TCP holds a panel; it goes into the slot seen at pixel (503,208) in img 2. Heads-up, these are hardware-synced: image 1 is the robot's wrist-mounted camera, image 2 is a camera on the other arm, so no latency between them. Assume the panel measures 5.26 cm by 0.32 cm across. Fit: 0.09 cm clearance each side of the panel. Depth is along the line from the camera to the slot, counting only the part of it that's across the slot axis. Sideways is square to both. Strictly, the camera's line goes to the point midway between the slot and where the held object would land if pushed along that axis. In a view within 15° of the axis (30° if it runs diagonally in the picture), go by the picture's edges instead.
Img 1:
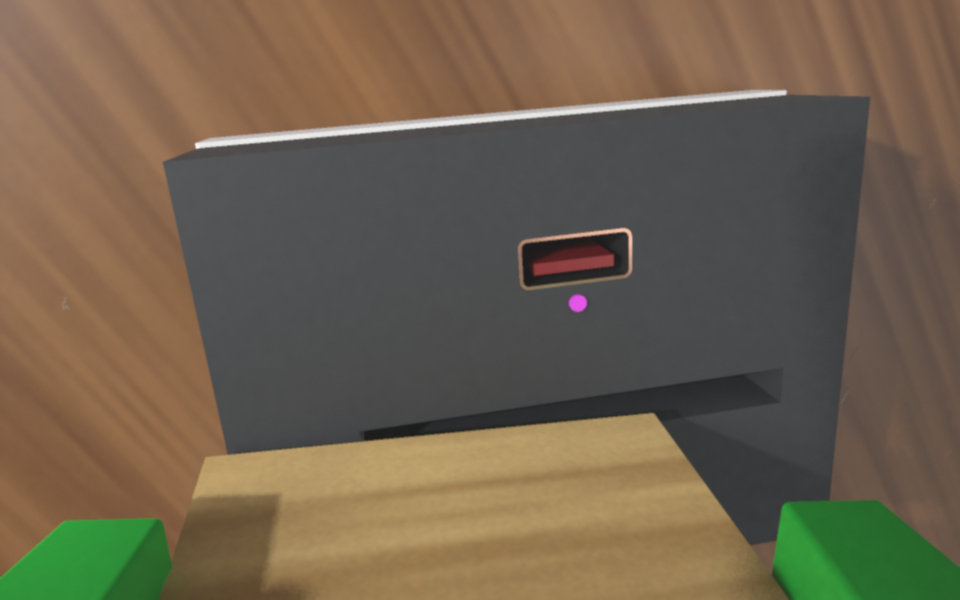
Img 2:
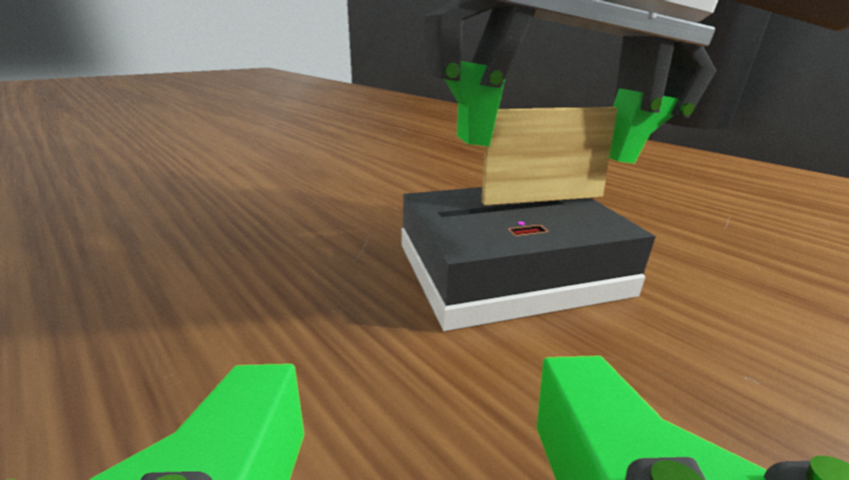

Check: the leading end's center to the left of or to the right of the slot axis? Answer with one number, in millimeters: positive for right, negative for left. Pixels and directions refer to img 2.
15.4
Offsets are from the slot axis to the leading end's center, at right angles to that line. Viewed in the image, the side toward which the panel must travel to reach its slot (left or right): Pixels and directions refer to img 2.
Left
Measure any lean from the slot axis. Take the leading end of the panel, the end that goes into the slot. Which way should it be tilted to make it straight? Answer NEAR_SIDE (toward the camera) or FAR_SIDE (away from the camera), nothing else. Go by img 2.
FAR_SIDE
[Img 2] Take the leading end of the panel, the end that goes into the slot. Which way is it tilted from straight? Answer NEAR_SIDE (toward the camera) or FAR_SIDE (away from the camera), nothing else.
NEAR_SIDE
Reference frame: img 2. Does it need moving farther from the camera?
No.
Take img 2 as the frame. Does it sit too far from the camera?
Yes.
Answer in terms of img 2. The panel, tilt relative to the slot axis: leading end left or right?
Right
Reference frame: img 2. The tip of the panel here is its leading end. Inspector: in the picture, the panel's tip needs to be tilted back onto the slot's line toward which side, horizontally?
Left
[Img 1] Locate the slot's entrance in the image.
[581, 416]
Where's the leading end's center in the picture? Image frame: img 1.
[441, 444]
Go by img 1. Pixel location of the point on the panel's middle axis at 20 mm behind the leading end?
[466, 573]
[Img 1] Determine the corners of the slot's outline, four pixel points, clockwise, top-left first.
[359, 431], [783, 367], [780, 402], [364, 468]
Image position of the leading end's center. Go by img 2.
[543, 199]
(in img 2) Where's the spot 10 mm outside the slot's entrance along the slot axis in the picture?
[506, 184]
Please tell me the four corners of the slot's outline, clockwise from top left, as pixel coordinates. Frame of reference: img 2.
[437, 212], [558, 199], [565, 204], [441, 217]
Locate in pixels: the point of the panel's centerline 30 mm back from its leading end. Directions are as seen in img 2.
[551, 124]
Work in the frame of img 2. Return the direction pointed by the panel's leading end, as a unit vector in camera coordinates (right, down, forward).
[0.00, 0.93, 0.37]
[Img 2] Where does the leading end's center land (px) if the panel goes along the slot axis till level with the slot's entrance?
[542, 204]
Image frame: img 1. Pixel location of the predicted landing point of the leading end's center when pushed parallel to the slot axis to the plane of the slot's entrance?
[439, 436]
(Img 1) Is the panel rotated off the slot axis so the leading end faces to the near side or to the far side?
Near side
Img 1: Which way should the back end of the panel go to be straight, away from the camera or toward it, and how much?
Toward the camera, 6 degrees.
